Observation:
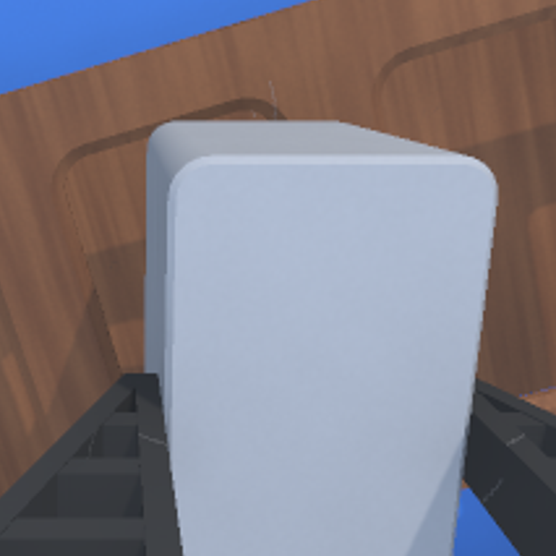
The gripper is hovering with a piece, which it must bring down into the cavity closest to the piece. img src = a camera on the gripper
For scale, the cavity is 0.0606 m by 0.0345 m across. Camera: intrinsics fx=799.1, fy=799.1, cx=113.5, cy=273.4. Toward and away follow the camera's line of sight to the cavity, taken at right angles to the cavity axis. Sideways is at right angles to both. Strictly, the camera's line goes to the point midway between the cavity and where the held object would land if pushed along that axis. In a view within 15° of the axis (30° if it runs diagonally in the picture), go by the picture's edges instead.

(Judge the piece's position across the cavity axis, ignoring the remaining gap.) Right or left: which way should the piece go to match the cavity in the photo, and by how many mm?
Left, 5.5 mm
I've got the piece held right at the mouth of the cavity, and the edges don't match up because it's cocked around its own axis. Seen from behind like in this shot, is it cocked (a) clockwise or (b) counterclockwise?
a
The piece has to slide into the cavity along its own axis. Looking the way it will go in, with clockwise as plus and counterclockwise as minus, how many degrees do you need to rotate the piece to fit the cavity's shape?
-16.3°
